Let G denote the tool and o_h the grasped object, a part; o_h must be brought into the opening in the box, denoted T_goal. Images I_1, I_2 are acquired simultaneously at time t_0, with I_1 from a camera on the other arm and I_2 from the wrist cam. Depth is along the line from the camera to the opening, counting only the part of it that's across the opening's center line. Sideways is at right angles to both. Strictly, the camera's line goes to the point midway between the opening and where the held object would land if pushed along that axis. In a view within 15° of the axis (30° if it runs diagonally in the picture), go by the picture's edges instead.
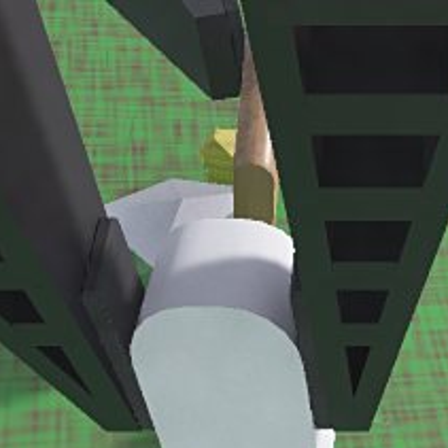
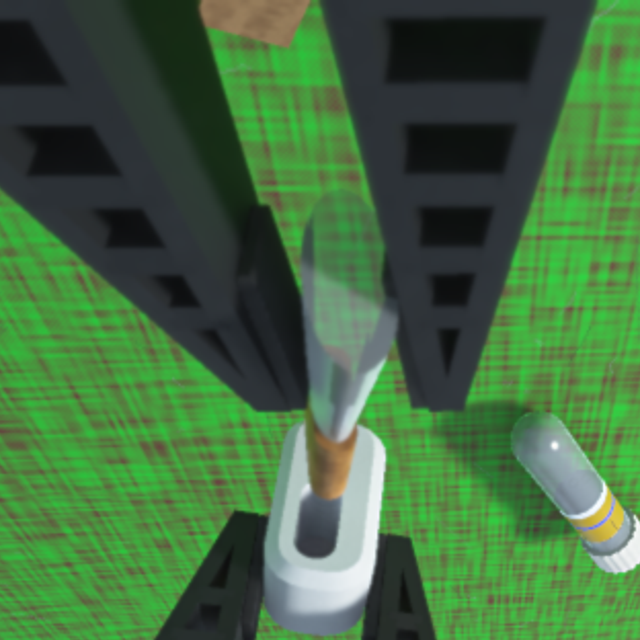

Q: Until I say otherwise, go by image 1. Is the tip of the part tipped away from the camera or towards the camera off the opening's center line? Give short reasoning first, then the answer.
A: Tip at [253, 204]
10 mm back along its center line: [259, 147]
If it were straight, that would be at [261, 166]
The difference has a component of 20.0 px towards the camera
At about 6.48 px/mm, that's 20.0 / 6.48 = 3.1 mm
Its tail end leans asin(3.1 / 10) = 18° that way, so its tip points away from the camera
Final answer: away

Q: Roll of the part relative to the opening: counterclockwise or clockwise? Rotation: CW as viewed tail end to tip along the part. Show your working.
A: Across its tip, its midline runs from [233, 201] to [273, 207]
Matched to the opening, that would run from [234, 204] to [273, 204]
So it's rolled about 12° counterclockwise
Final answer: counterclockwise

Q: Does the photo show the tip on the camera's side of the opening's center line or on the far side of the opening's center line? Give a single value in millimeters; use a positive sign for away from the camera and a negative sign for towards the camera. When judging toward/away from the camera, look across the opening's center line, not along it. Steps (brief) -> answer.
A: Image 1: tip at [253, 204], opening at [238, 306]
Image 2: tip at [324, 453], opening at [318, 519]
Let g be the gap along the axis, d the offset away from image 1's camera, and s the offset to the right in image 1
s ≈ -0.7 mm
In image 1 it looks 14.0 mm out along the axis: 0.61 g - 0.79 d = 14.0
In image 2 it looks 10.7 mm out along the axis: 0.59 g + 0.76 d + 0.25 s = 10.7
Solving: g = 20.7 mm, d = -1.7 mm
Final answer: -1.7

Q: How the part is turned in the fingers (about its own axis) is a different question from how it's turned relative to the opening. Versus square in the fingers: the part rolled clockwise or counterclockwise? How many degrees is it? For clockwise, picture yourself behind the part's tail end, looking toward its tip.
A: counterclockwise, 7°

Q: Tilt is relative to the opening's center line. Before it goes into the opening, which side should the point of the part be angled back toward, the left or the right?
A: It should be angled back toward the left.

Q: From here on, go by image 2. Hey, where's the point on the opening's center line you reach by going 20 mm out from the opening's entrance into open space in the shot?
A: [326, 447]

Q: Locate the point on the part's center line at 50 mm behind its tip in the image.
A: [350, 283]

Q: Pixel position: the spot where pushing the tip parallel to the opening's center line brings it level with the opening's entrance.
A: [317, 527]

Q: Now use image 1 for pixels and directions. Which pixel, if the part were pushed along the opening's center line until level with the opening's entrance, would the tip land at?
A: [235, 293]
